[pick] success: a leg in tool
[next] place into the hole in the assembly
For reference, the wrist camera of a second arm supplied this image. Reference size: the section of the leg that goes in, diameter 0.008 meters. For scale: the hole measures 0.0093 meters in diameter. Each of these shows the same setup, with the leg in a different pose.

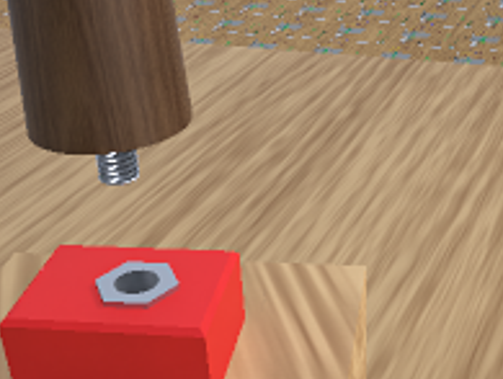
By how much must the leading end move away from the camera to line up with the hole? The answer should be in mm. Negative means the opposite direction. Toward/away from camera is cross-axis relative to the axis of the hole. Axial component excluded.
0
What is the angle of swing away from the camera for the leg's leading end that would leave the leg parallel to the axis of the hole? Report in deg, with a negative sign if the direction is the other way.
0
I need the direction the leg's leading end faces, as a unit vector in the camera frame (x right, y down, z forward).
[0.06, 0.85, 0.53]
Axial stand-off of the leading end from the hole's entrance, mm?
23 mm

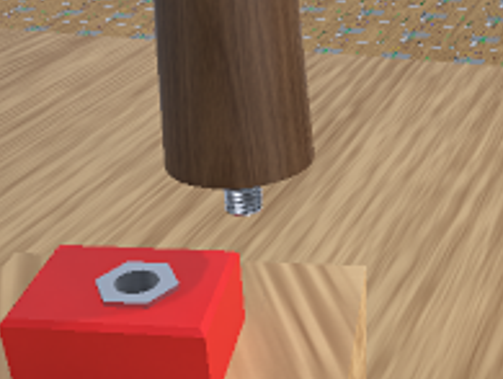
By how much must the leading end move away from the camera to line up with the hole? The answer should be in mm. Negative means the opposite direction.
-8
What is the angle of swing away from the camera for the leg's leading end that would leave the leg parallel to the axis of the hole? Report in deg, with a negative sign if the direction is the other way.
2
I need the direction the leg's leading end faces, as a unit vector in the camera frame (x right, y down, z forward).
[0.06, 0.86, 0.50]
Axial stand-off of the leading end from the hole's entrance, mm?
10 mm
